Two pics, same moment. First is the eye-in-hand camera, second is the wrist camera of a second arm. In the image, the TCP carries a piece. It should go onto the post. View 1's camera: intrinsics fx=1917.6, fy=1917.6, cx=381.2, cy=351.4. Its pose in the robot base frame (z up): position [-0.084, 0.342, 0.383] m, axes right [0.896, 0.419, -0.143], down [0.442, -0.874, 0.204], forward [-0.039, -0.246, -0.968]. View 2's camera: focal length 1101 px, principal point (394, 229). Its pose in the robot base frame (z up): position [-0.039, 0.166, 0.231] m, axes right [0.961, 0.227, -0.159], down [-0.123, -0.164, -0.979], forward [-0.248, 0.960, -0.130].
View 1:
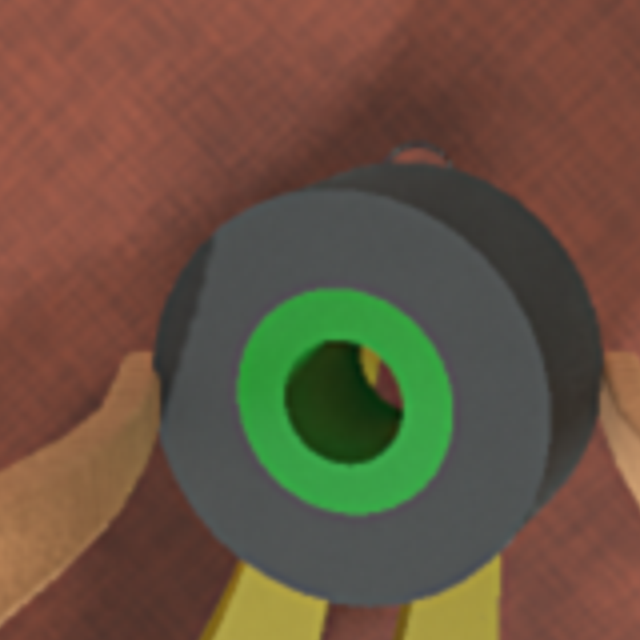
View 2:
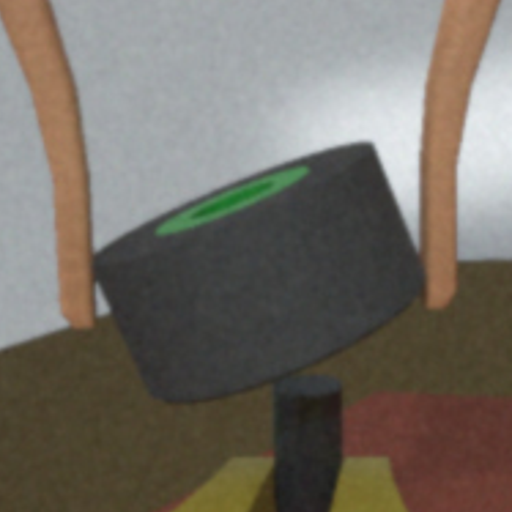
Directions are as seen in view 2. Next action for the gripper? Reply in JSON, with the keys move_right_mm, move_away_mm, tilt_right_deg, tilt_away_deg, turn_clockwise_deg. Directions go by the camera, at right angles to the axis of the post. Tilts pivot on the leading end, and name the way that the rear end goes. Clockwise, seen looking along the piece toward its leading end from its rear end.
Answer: {"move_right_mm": 2.1, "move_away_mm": -0.9, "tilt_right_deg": 21, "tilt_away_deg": 1, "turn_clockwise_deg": 0}
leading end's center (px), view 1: (415, 355)
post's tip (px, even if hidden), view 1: (434, 347)
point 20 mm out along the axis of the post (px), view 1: (440, 407)
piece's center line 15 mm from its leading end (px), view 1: (358, 392)
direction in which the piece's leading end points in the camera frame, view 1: [0.36, -0.22, 0.90]
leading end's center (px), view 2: (289, 332)
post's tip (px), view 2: (307, 385)
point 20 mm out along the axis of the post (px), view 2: (304, 232)
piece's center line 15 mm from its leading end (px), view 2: (243, 226)
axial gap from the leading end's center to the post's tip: 7 mm
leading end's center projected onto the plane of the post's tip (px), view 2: (290, 383)
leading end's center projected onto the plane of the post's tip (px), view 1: (414, 336)
